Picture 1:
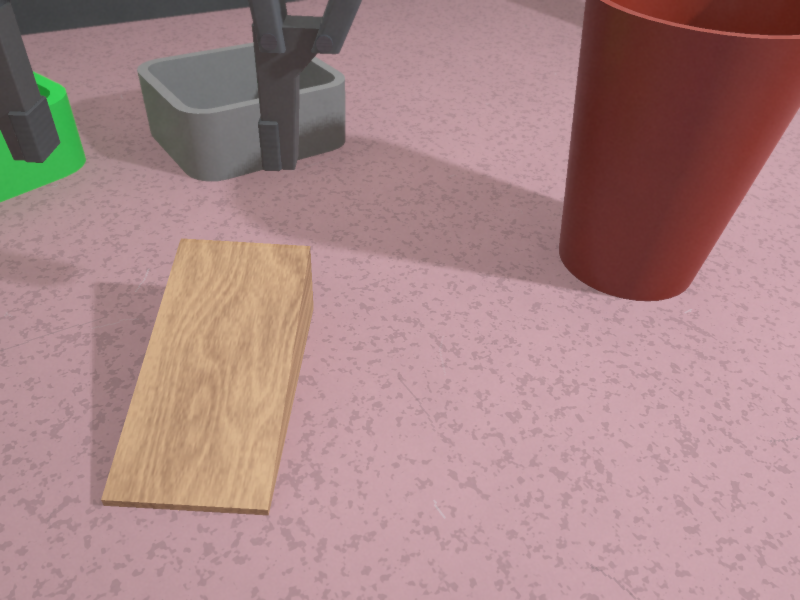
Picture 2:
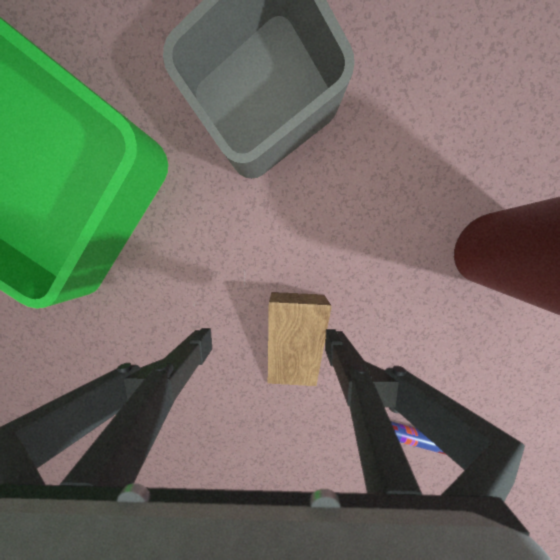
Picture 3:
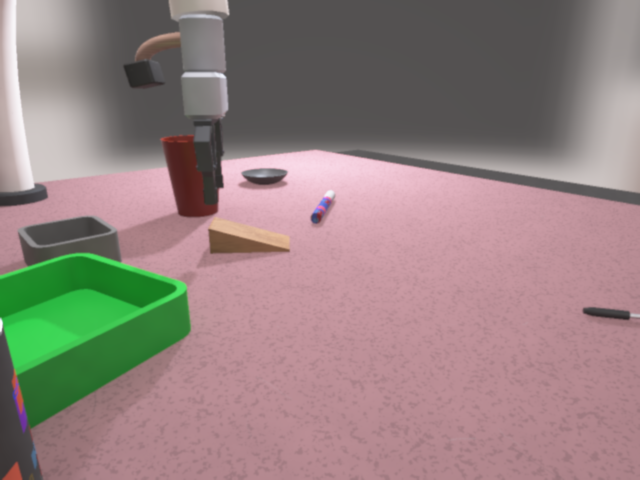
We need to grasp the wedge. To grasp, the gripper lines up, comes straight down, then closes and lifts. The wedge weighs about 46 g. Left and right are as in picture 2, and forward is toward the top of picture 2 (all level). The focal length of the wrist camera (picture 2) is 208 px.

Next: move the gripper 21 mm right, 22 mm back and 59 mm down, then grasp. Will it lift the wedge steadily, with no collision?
Yes

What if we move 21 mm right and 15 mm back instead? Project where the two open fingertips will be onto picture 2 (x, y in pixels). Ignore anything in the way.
(247, 361) and (358, 362)

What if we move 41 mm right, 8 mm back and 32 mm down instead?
(282, 328) and (372, 329)

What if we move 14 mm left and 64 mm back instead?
(197, 428) and (299, 430)

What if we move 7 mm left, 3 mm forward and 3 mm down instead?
(202, 331) and (313, 332)

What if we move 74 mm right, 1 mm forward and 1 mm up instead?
(337, 338) and (454, 339)

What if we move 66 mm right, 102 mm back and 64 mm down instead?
(306, 403) and (375, 404)

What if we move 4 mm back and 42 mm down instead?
(230, 318) and (314, 318)

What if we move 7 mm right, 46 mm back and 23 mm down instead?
(236, 380) and (326, 381)
